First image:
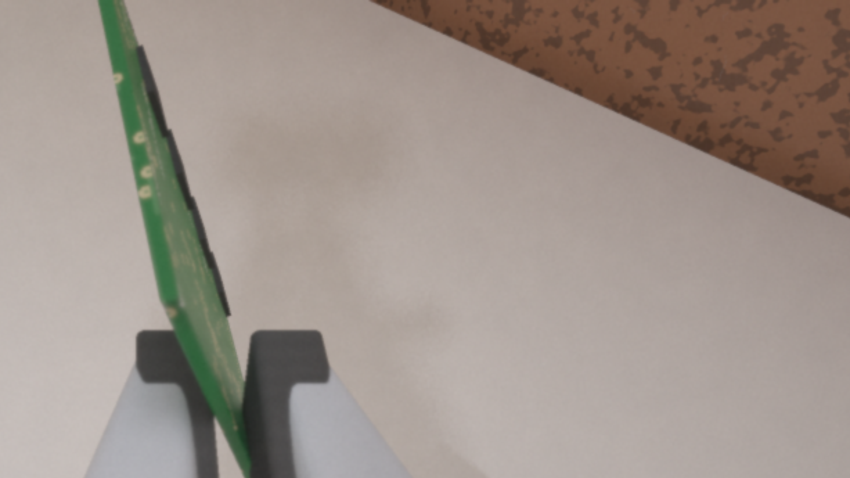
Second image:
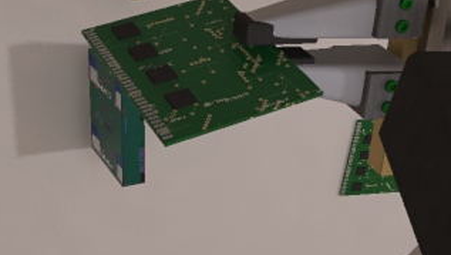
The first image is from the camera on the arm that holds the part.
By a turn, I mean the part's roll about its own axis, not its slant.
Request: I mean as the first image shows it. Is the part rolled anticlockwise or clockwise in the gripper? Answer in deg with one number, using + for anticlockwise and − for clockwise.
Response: 16
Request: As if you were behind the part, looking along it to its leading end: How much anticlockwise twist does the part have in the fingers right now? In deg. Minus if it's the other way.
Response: 16
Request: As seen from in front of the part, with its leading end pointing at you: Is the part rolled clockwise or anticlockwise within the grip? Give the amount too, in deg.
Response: clockwise, 16°
